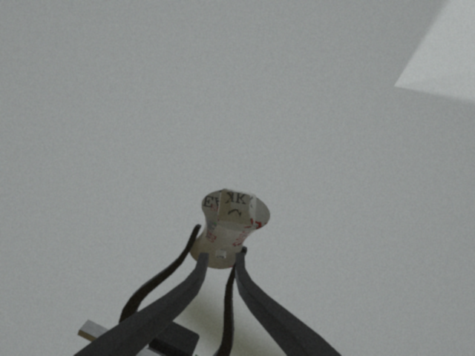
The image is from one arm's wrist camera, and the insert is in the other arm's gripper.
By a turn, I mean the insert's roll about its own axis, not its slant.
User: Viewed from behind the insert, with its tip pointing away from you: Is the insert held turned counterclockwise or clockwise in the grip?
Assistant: Clockwise
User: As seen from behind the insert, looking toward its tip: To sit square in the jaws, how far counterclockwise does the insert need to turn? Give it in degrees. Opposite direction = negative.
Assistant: 17.8
